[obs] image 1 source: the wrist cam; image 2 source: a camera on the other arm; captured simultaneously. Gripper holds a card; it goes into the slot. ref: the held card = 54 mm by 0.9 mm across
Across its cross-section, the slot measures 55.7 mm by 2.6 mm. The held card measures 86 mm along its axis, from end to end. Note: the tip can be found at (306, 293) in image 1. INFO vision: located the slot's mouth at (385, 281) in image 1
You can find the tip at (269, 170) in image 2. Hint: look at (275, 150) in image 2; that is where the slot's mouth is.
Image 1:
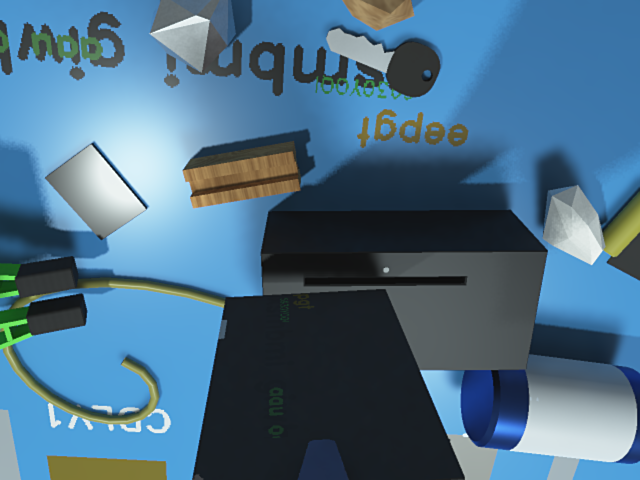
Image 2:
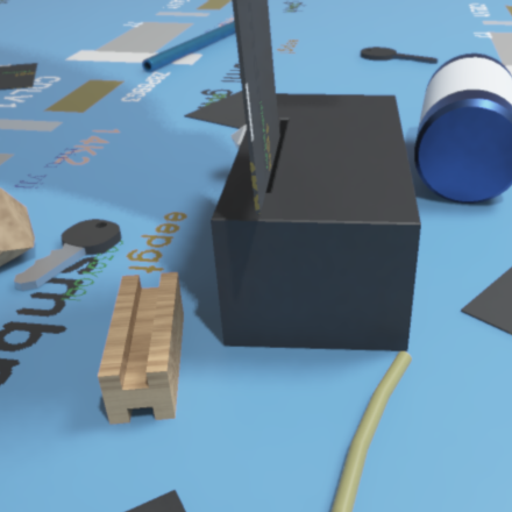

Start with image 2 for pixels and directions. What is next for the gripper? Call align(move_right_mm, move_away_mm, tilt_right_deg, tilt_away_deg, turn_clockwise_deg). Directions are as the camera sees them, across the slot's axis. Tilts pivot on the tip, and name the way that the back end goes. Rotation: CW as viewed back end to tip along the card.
align(1.9, 27.4, 3, -4, 1)
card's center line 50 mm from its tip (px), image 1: (316, 380)
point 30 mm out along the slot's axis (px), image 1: (397, 329)
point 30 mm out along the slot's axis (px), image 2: (271, 43)
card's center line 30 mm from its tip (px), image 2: (257, 44)
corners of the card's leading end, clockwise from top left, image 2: (276, 138), (279, 138), (260, 212), (256, 212)
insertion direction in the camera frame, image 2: [0.00, 0.83, 0.55]
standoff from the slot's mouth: 5.9 mm
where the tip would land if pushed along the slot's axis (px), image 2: (270, 191)
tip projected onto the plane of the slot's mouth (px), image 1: (306, 285)
